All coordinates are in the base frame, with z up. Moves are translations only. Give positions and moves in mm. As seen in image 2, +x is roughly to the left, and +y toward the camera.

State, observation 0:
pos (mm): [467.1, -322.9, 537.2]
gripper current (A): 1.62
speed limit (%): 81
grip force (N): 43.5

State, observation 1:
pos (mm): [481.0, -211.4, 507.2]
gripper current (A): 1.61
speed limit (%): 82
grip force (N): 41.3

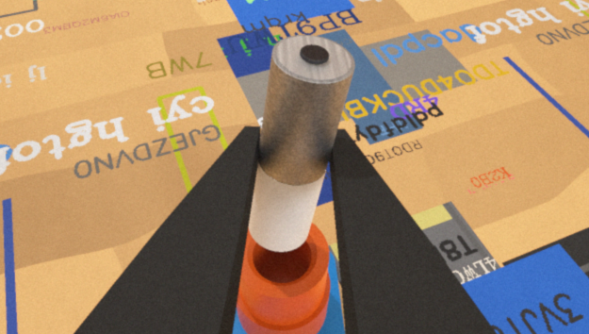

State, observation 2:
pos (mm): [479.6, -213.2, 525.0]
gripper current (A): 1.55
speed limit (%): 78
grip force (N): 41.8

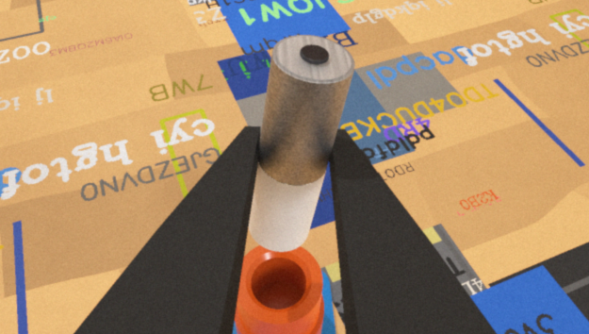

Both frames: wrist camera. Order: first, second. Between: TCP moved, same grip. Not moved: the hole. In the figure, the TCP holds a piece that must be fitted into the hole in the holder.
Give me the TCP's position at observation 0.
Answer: [467.1, -322.9, 537.2]

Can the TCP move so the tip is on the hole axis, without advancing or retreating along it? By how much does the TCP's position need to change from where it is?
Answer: [0.3, 4.9, 0.0]
